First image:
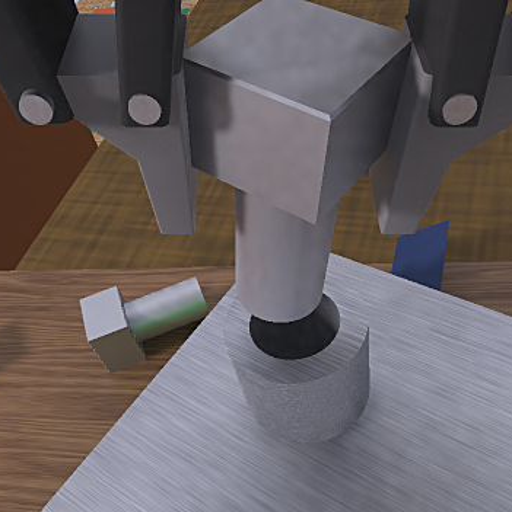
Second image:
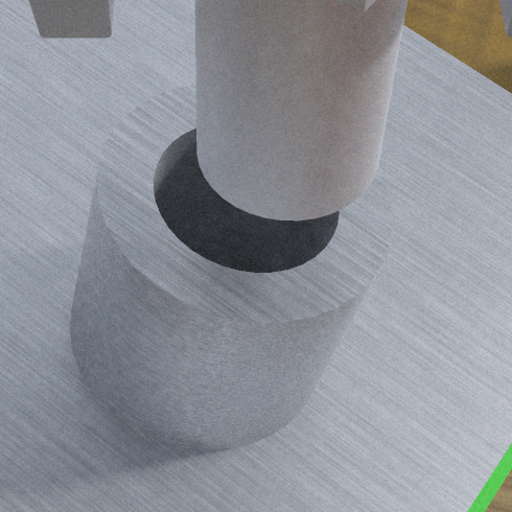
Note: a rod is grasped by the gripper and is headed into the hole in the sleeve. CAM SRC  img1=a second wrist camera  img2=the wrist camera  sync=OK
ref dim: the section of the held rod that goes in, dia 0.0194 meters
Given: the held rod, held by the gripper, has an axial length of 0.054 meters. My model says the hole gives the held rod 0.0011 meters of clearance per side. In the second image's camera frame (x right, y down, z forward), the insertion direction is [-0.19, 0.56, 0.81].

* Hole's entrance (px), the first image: (294, 321)
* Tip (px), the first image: (279, 288)
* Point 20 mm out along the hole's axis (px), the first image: (282, 263)
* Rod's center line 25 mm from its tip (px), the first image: (286, 200)
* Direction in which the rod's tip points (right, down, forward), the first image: [0.00, 0.57, 0.82]
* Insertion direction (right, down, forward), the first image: [0.19, 0.57, 0.80]
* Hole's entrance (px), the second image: (247, 194)
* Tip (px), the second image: (288, 148)
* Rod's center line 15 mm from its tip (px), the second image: (296, 44)
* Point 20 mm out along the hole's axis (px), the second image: (290, 70)
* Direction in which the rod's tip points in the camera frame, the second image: [0.00, 0.57, 0.82]
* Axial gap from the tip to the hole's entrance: 10.5 mm
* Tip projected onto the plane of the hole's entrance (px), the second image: (265, 209)
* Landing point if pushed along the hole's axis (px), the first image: (285, 317)
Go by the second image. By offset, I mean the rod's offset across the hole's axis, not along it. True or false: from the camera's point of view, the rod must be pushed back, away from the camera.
True
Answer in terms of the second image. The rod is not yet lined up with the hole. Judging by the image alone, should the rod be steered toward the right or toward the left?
Toward the left
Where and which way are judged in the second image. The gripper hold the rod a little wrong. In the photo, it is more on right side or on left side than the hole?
Right side
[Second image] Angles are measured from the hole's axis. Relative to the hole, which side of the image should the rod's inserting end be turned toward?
Left
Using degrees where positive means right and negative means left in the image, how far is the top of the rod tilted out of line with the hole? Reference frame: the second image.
-11°
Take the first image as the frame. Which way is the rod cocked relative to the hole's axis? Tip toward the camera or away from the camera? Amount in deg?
Away, 1°
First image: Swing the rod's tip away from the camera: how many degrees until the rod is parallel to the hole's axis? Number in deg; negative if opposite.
-1
